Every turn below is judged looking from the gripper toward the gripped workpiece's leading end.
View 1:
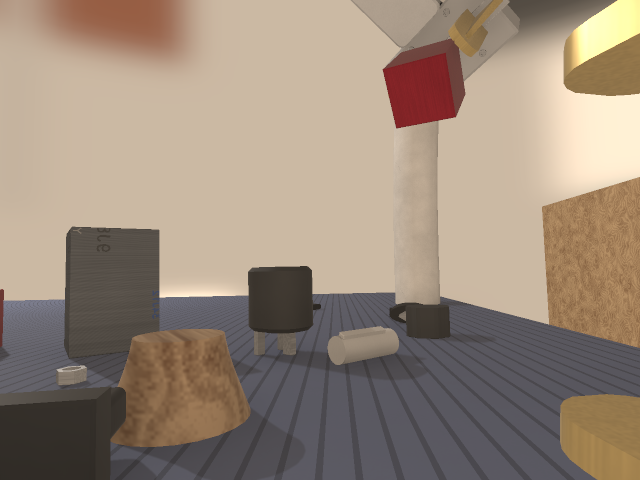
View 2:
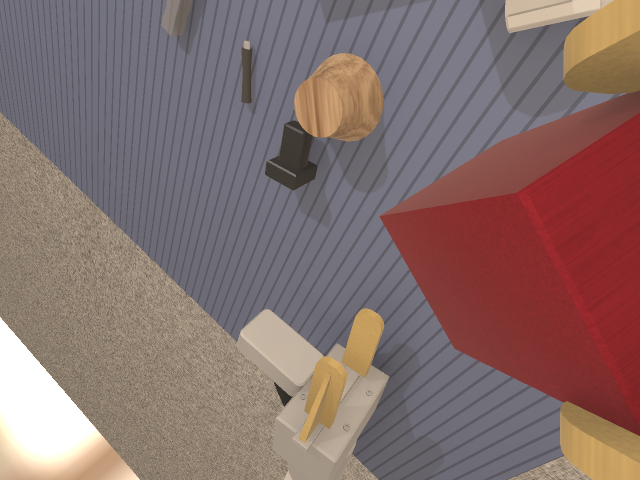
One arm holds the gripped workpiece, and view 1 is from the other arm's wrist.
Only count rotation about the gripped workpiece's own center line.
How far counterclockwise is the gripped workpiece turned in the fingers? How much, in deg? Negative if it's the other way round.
31.6
